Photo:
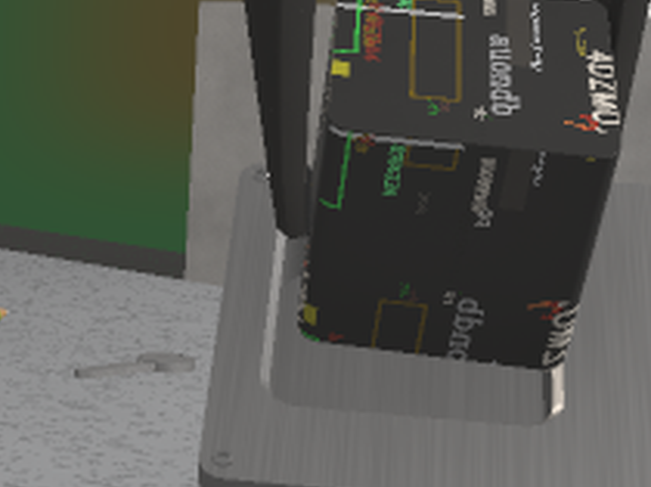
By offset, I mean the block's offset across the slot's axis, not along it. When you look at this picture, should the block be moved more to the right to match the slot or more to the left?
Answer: left

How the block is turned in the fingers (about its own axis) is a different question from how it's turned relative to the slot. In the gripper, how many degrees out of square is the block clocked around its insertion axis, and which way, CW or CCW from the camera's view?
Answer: 32° CW

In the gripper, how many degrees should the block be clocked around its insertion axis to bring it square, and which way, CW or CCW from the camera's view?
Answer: 32° CCW

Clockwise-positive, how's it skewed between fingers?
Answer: +32°

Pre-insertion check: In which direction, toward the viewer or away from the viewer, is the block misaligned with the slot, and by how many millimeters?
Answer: Away from the viewer, 7.3 mm

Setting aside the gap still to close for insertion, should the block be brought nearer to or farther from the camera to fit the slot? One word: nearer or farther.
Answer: nearer

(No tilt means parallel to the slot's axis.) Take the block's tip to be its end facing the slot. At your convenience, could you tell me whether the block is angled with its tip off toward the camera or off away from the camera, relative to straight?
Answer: Toward

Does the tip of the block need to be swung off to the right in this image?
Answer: Yes.

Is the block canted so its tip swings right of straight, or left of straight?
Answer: Left

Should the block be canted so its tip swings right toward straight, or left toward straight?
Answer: Right
